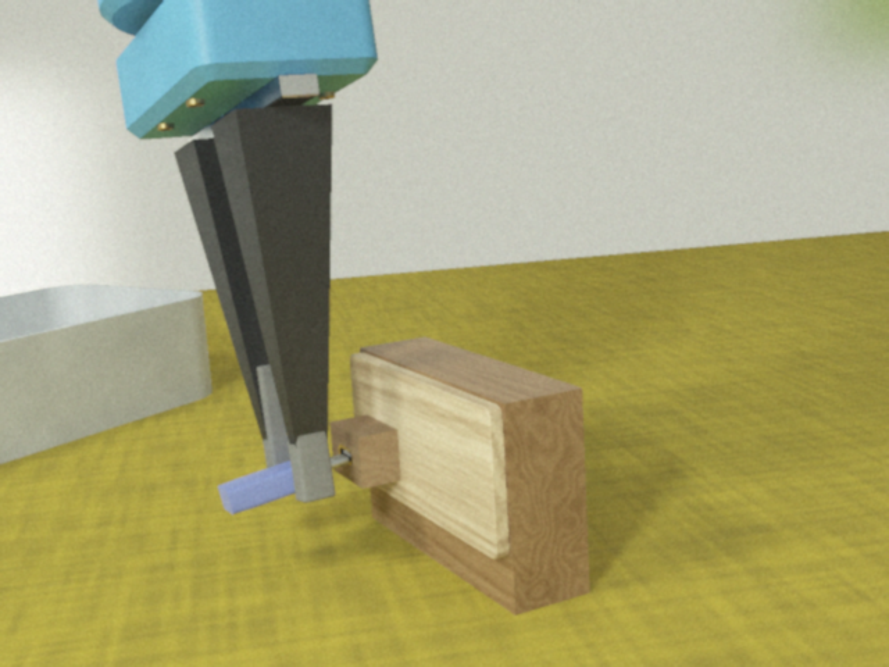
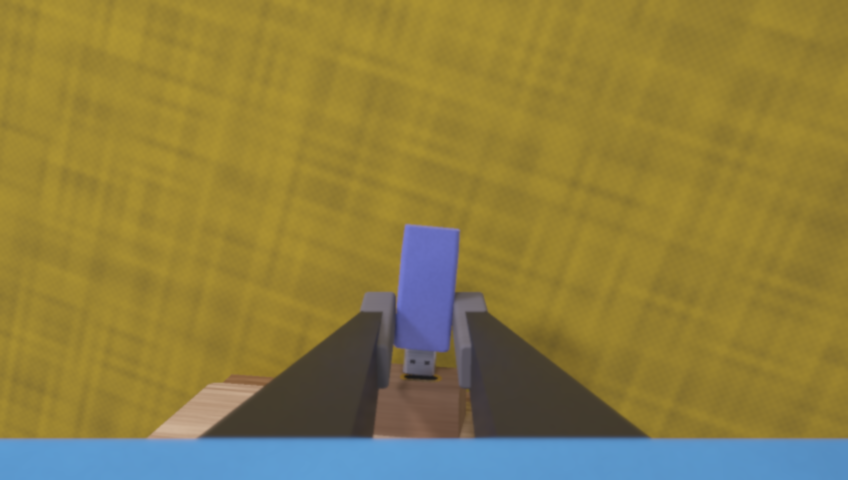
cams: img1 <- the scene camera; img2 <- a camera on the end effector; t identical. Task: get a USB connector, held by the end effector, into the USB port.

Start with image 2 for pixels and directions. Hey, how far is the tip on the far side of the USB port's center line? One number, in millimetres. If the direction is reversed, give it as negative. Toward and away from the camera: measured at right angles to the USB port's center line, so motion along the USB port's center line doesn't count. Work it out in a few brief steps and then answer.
Image 2: tip at (418, 373), USB port at (420, 377)
Image 1: tip at (345, 458), USB port at (345, 454)
Let g be the gap along the axis, d the offset away from image 2's camera, and s the offset to the right in image 2
s ≈ -0.5 mm
In image 2 it looks 0.9 mm out along the axis: 0.92 g + 0.4 d = 0.9
In image 1 it looks 1.1 mm across the axis (down is positive): 0.99 d - 0.14 s = 1.1
Solving: g = 0.5 mm, d = 1.0 mm
=> +1.0
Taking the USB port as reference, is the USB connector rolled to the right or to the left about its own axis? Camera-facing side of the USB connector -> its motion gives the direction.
right
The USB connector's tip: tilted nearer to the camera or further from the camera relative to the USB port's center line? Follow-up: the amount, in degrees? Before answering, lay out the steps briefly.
Tip at (418, 373)
30 mm back along its center line: (429, 257)
If it were straight, that would be at (418, 259)
The difference has a component of 3.9 px further from the camera
At about 0.97 px/mm, that's 3.9 / 0.97 = 4.0 mm
Its tail end leans asin(4.0 / 30) = 8° that way, so its tip points nearer to the camera
=> nearer, 8°
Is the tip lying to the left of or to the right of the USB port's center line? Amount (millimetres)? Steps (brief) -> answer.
Tip at (418, 373), USB port at (420, 377)
Gap along the axis ≈ 0.6 mm
Pushed straight in, it lands at (418, 375)
Its miss has a component of 2.1 px to the left
Scale that way ≈ 3.93 px/mm
Offset = 2.1 / 3.93 = 0.5 mm
=> left, 0.5 mm
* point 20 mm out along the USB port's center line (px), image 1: (283, 467)
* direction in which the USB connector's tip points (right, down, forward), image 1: [0.89, -0.28, 0.36]
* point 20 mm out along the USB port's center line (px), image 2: (420, 302)
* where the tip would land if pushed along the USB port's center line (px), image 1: (346, 458)
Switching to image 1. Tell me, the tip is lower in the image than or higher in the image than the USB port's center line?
lower
